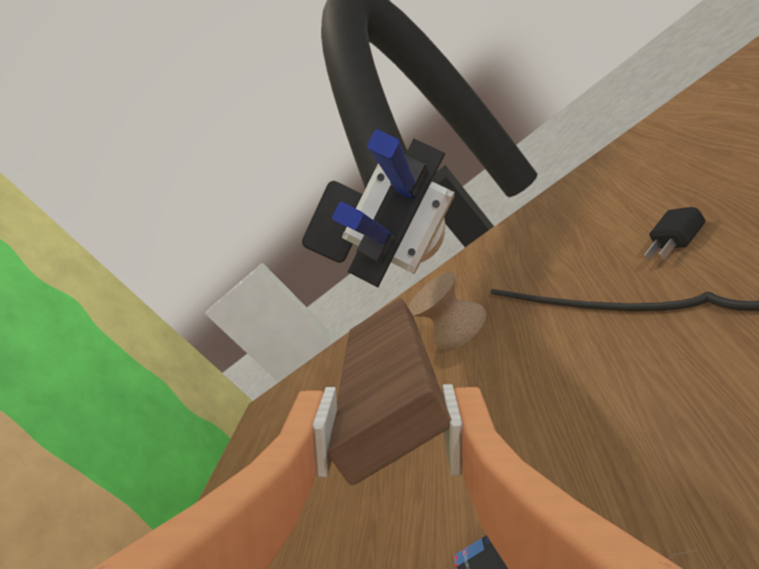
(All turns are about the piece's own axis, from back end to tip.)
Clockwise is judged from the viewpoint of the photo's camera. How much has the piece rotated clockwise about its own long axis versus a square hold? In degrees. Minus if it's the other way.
-30

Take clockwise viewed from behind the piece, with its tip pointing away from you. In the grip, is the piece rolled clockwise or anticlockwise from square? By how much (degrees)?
30° anticlockwise

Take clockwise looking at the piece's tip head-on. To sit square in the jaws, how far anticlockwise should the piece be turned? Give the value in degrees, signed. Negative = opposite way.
30

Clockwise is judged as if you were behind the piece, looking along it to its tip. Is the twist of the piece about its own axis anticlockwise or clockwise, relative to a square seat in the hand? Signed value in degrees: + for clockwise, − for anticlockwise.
-30
